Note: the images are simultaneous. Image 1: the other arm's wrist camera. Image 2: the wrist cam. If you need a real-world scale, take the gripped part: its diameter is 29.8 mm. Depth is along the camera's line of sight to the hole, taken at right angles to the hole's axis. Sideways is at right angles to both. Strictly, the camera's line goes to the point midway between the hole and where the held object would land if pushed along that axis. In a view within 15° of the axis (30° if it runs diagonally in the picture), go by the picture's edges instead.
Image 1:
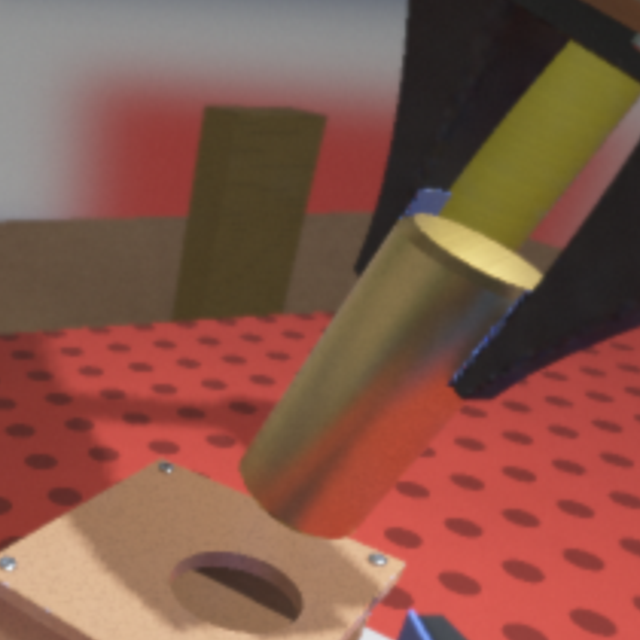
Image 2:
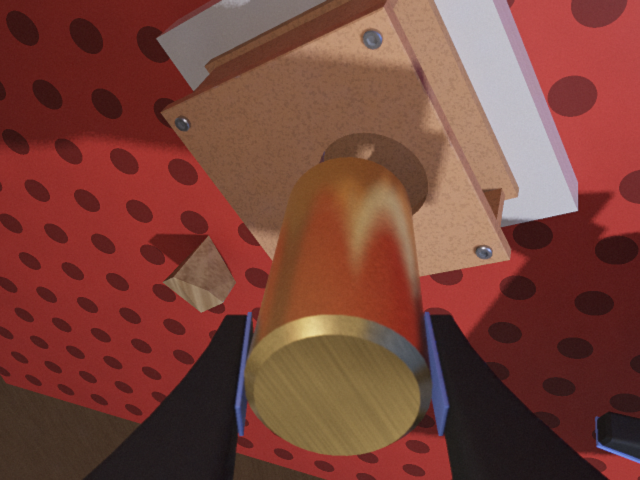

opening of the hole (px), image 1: [235, 589]
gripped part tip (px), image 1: [294, 497]
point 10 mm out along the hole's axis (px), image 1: [243, 556]
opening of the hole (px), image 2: [372, 181]
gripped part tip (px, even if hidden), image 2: [349, 210]
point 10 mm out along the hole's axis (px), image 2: [363, 202]
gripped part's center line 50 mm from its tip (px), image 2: [339, 347]
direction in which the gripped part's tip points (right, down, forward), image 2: [0.08, -0.50, 0.86]
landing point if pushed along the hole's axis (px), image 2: [374, 152]
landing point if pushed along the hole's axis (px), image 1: [270, 584]
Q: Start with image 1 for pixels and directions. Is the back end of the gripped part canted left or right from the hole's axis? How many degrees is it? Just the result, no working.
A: right, 18°
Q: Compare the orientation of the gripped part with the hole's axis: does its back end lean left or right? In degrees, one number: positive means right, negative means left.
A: +18
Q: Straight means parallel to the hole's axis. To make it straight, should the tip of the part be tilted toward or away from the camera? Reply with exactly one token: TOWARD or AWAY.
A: TOWARD
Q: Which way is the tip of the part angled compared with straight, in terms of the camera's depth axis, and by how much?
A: Away from the camera, 3°
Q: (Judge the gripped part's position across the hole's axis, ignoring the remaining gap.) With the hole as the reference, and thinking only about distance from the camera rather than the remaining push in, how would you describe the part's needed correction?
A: Closer to the camera
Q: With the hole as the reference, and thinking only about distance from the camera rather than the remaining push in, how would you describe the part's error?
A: Further from the camera than the target
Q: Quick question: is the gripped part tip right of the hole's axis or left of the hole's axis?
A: right
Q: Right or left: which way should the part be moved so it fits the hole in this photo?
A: left
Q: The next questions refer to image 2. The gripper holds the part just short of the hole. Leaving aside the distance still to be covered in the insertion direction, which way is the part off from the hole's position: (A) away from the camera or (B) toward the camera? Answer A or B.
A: B
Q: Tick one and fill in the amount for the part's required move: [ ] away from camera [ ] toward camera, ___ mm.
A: Away from camera, 9.4 mm
